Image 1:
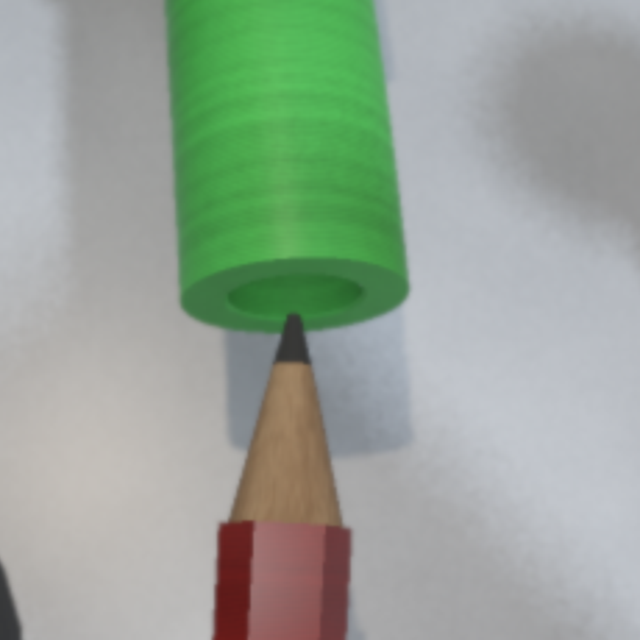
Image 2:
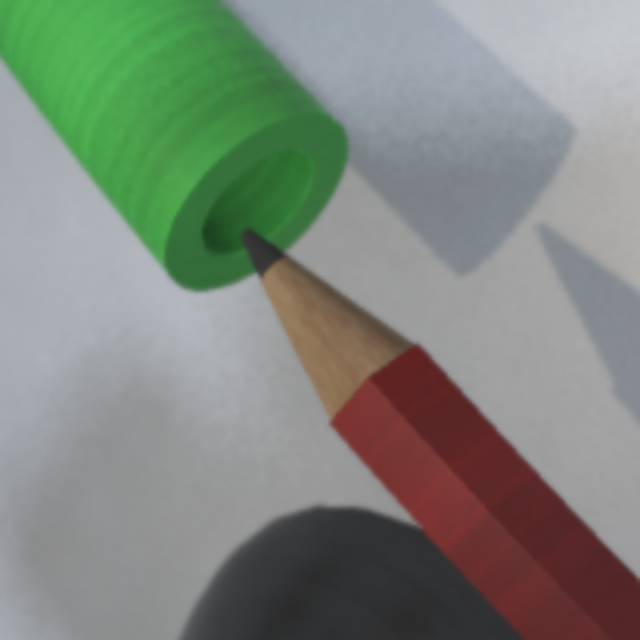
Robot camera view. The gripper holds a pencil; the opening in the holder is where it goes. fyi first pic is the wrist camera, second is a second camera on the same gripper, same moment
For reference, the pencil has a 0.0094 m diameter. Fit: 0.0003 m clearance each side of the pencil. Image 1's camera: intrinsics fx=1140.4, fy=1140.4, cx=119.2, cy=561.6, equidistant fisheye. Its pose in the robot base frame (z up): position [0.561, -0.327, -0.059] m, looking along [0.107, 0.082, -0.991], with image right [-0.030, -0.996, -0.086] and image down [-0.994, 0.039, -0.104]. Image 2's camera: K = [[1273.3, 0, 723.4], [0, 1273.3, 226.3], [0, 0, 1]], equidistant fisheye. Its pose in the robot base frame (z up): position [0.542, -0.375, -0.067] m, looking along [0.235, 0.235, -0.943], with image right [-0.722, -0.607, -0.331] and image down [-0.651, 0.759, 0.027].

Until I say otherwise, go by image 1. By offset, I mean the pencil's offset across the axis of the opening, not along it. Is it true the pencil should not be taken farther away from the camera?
No
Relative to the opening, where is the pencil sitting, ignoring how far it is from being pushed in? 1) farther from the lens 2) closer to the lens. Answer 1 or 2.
2
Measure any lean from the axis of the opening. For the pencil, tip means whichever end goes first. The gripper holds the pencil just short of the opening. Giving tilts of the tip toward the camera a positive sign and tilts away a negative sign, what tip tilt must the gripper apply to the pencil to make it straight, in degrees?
-6°
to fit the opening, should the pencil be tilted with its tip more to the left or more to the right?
left
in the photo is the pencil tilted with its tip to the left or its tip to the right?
right
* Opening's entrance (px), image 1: [295, 298]
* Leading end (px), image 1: [294, 314]
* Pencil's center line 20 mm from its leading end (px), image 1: [281, 597]
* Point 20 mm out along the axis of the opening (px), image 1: [311, 567]
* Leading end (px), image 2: [245, 232]
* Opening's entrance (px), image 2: [259, 205]
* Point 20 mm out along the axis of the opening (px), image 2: [433, 393]
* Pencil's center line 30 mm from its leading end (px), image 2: [527, 551]
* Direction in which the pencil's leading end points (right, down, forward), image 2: [-0.69, -0.71, 0.11]
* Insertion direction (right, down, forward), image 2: [-0.72, -0.65, 0.23]
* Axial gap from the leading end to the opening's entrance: 2.4 mm
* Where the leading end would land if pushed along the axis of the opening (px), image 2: [226, 210]
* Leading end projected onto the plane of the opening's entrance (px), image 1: [291, 283]
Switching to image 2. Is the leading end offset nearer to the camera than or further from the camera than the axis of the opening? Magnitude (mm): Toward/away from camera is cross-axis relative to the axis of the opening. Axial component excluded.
Nearer, 2.8 mm
